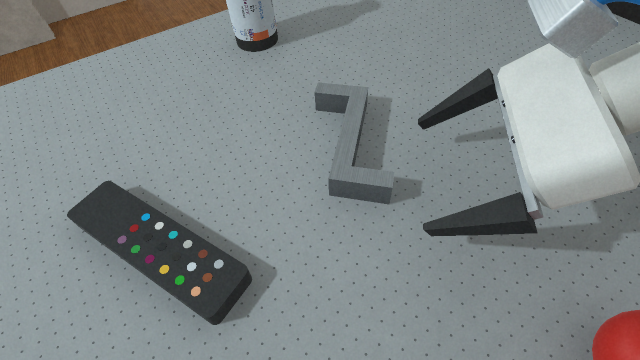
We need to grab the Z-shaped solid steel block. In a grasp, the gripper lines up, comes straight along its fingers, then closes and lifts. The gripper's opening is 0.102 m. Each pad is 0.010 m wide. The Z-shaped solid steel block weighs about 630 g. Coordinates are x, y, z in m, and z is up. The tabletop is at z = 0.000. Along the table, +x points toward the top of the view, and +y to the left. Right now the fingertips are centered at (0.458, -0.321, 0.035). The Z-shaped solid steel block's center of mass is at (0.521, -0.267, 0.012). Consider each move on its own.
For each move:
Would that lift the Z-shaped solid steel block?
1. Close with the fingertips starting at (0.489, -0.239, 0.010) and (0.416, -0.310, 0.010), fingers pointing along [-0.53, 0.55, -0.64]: No
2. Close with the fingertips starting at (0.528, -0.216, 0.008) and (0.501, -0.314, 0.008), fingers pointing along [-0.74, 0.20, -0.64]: Yes
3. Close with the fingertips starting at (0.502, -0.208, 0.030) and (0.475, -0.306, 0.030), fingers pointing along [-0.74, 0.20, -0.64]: No
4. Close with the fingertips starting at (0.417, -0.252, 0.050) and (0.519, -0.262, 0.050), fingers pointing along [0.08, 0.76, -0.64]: No
